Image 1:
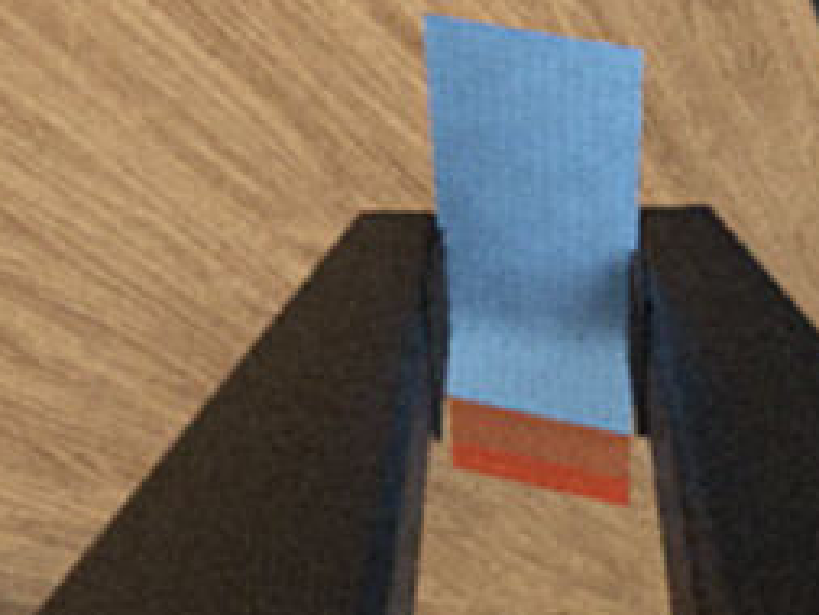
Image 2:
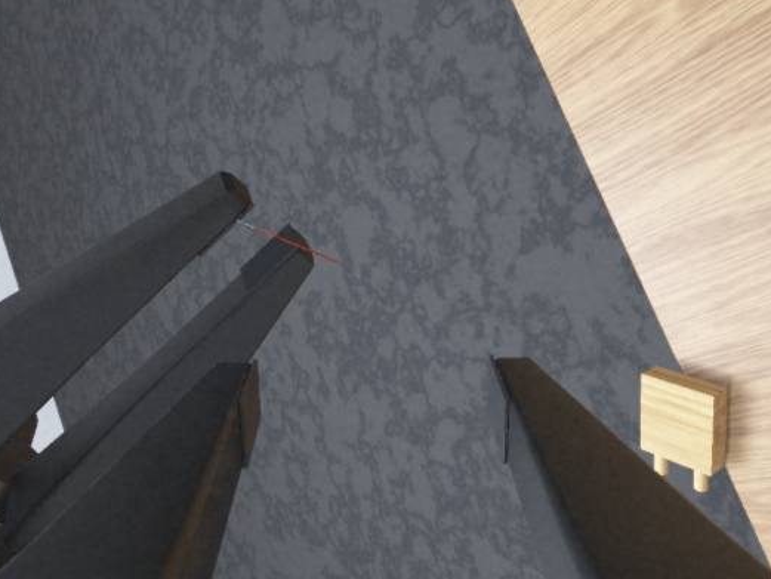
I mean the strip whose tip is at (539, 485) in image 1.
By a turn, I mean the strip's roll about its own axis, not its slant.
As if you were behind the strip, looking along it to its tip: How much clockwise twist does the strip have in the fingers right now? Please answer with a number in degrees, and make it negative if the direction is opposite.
16
